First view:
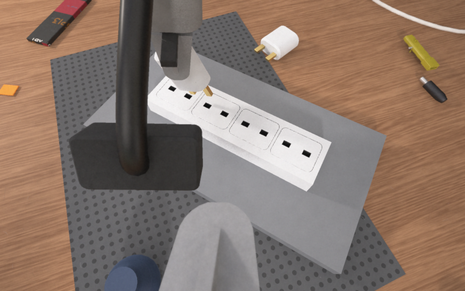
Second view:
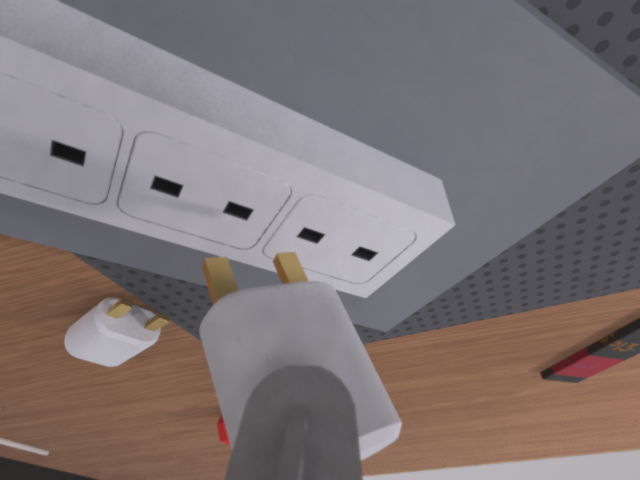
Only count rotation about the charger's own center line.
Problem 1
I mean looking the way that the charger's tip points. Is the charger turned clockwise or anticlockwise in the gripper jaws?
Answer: clockwise
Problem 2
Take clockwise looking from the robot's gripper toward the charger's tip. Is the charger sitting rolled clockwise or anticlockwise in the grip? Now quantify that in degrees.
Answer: clockwise, 27°
